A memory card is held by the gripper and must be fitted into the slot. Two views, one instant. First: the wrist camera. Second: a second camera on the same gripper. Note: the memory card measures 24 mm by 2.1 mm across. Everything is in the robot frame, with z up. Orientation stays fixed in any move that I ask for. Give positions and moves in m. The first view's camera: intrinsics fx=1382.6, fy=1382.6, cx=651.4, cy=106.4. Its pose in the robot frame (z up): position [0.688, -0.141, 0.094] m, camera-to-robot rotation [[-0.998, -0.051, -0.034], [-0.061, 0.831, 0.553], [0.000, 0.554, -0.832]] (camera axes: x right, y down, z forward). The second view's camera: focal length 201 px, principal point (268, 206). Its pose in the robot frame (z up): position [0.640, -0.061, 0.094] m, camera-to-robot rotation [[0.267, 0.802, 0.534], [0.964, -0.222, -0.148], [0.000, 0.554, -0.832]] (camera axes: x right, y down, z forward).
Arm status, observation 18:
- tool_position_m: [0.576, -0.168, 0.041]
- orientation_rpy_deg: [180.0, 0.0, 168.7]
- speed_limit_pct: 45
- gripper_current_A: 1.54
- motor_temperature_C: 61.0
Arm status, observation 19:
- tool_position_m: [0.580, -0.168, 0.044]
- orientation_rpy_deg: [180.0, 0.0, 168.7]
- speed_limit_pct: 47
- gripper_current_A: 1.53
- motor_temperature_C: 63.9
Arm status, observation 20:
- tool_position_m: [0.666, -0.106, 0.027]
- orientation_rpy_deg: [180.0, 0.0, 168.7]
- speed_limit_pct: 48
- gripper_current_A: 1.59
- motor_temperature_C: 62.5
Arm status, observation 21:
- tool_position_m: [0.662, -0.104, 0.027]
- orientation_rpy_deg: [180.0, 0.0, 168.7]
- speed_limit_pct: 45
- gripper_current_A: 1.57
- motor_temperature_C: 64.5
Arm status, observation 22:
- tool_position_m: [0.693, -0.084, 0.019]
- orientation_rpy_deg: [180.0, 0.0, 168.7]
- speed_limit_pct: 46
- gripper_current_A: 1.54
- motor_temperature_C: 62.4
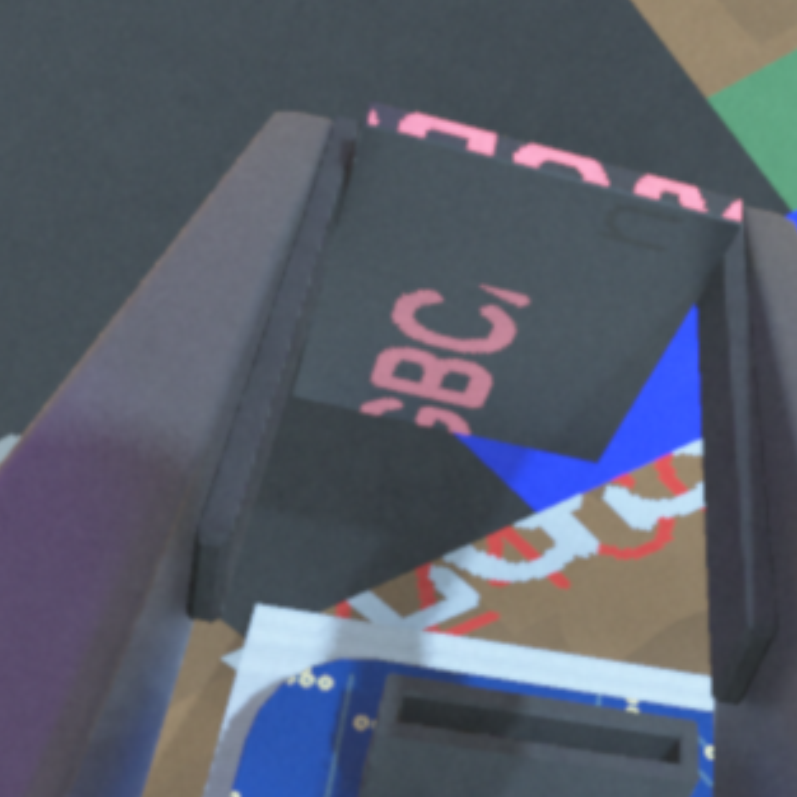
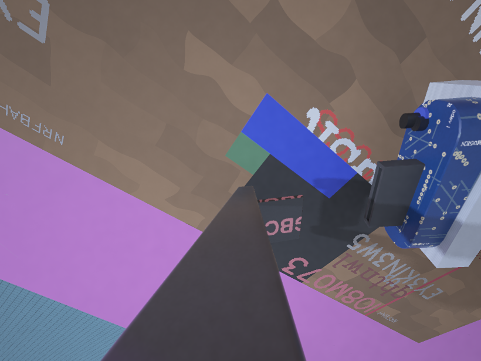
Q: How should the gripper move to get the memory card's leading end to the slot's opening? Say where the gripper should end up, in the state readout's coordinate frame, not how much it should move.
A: [0.685, -0.054, 0.026]
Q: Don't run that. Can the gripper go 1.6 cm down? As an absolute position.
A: [0.693, -0.084, 0.003]
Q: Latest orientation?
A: [180.0, 0.0, 168.7]
